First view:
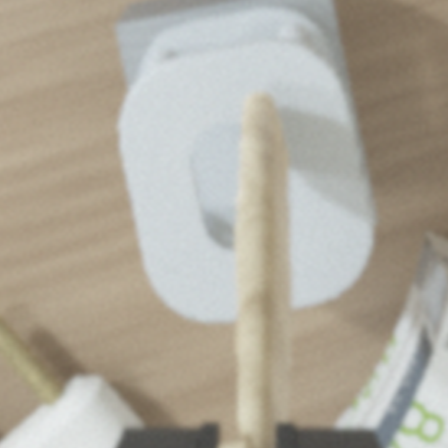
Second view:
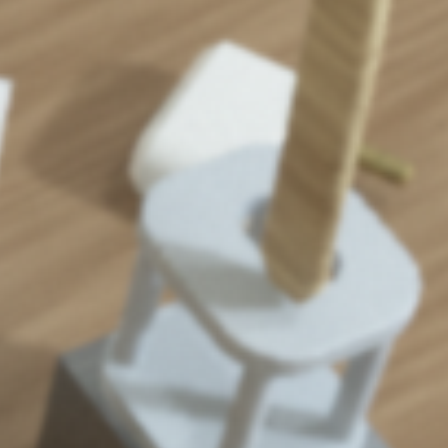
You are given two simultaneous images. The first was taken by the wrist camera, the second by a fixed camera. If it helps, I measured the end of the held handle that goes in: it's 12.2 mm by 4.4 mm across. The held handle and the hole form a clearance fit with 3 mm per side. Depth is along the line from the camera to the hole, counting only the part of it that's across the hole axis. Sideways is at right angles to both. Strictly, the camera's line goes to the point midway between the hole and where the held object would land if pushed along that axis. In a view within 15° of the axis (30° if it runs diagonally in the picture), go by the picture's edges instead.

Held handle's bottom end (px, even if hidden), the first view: (266, 123)
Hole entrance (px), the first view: (233, 187)
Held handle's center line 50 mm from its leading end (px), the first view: (264, 285)
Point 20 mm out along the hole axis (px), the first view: (231, 226)
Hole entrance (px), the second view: (289, 240)
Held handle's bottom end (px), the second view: (288, 288)
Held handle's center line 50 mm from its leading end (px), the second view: (348, 9)
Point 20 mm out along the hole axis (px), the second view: (319, 148)
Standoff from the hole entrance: 1.4 mm
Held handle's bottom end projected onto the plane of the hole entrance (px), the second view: (286, 294)
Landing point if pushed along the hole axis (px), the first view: (266, 121)

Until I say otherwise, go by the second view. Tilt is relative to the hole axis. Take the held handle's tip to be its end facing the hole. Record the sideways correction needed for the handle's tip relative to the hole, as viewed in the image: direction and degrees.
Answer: Left, 4°

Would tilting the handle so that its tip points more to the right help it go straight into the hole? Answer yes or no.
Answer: no

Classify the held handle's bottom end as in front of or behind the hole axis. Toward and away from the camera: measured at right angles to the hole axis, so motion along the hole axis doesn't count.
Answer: In front

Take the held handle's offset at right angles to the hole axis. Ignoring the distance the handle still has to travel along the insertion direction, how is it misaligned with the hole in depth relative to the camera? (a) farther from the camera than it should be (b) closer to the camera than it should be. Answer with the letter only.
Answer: b

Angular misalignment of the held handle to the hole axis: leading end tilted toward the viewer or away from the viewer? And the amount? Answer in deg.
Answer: Toward, 7°
